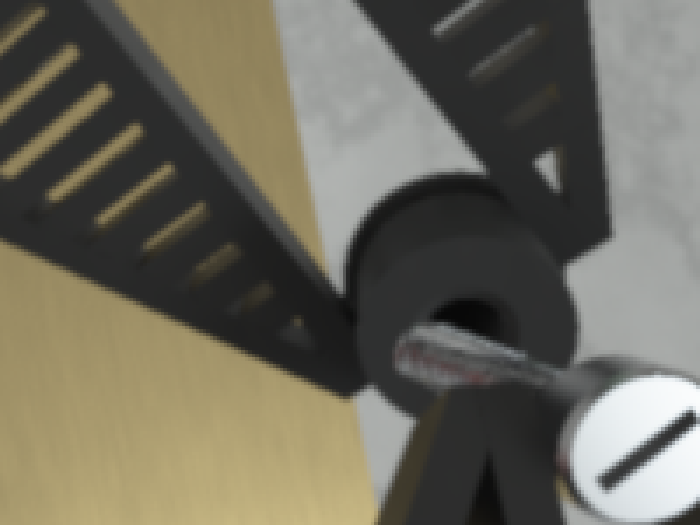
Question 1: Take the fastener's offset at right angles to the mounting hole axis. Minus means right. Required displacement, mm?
-3 mm

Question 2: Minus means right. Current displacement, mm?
3 mm

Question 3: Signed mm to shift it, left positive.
-3 mm

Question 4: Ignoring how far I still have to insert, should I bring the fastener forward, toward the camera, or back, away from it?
I should bring it back.

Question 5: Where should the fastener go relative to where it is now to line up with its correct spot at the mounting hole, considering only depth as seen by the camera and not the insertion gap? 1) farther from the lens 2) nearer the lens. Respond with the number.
1

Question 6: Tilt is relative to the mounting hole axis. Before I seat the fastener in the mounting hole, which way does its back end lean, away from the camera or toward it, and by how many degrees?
Toward the camera, by 2 degrees.

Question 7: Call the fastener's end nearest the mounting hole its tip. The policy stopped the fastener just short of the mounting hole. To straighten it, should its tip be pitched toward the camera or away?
Its tip should be pitched toward the camera.

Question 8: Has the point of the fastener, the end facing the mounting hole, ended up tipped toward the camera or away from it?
Away from it

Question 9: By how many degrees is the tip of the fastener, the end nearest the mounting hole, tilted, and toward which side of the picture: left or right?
21° to the left
